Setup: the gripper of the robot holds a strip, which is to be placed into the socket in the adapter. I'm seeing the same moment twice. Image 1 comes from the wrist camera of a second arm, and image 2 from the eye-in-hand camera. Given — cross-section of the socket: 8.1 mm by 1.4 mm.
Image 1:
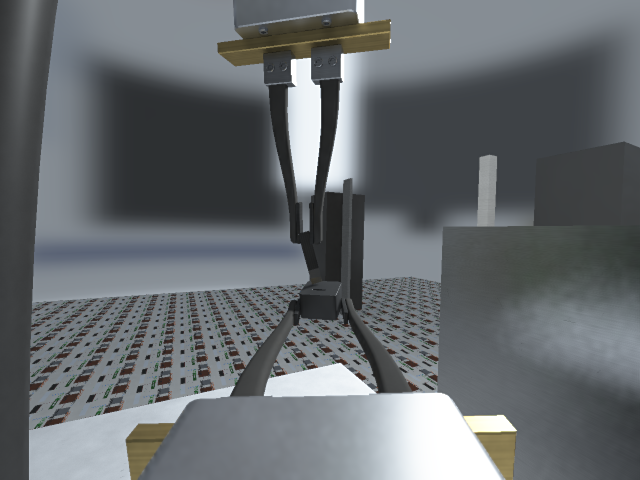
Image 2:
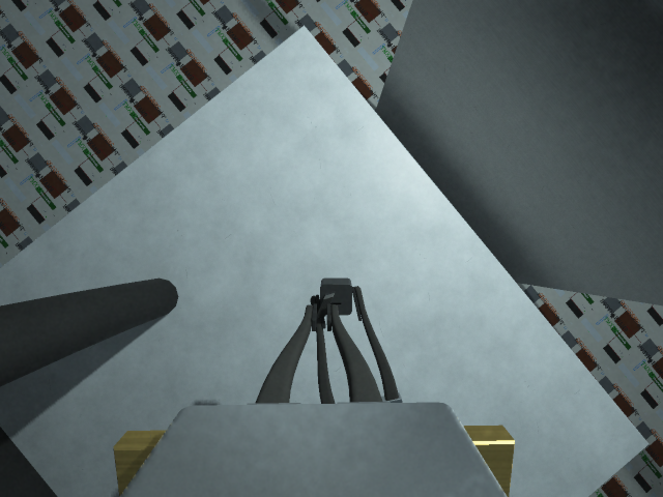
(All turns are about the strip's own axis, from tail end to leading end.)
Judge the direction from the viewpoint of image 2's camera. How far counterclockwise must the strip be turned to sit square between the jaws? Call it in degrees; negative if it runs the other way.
-23.0
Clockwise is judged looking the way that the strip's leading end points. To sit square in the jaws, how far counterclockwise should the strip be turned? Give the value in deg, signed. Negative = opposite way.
-23.0
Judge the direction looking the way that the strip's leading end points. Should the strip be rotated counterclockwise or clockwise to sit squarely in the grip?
clockwise
